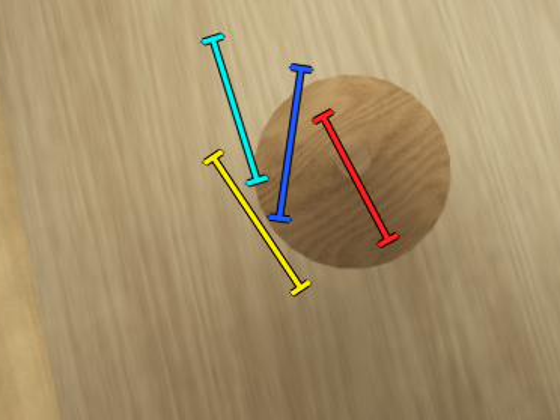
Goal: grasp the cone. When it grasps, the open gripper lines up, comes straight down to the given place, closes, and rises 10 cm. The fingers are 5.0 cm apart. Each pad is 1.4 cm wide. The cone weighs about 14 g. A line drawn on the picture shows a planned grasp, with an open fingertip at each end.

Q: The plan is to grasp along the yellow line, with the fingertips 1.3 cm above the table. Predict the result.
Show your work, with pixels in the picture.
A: Open fingertips: [213, 157] and [300, 287]
Way in: clear.
Between the pads: nothing. They close 1.0 cm short of it.
Answer: The fingers miss it, and close on air.
